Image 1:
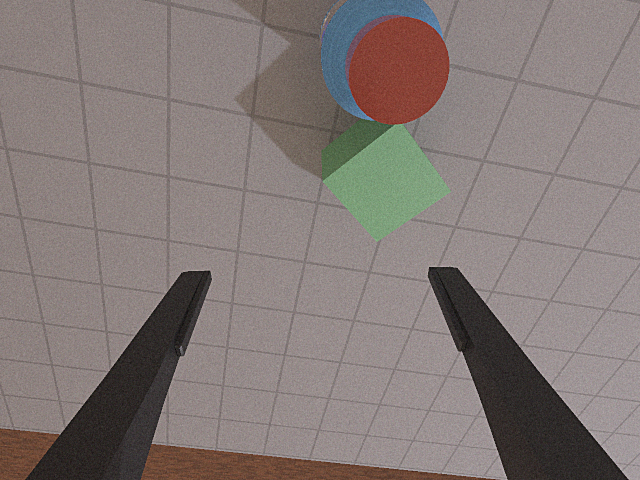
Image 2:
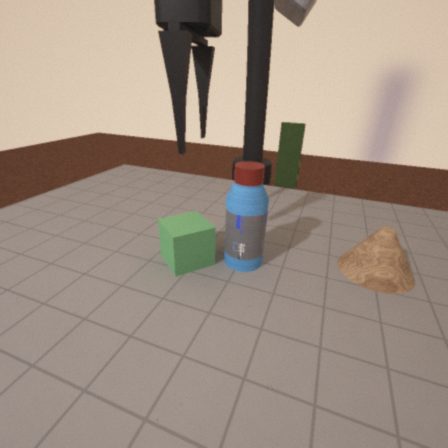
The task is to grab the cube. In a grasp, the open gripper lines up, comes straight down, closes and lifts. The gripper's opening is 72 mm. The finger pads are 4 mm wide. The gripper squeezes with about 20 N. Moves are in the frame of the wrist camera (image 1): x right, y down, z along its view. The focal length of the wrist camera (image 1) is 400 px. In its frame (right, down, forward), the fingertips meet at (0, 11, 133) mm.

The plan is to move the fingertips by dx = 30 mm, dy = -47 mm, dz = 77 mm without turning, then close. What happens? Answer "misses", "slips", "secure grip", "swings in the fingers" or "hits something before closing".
secure grip

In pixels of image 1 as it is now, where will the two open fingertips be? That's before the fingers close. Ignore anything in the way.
(307, 172) and (444, 170)

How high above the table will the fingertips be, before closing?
28 mm

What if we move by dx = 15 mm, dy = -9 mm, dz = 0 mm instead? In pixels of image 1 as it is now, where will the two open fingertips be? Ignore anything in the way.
(255, 246) and (471, 243)

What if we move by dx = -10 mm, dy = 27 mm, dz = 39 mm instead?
(212, 328) and (379, 326)

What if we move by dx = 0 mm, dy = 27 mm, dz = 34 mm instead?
(233, 332) and (405, 330)

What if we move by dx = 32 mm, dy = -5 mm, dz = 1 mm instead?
(307, 258) and (521, 254)
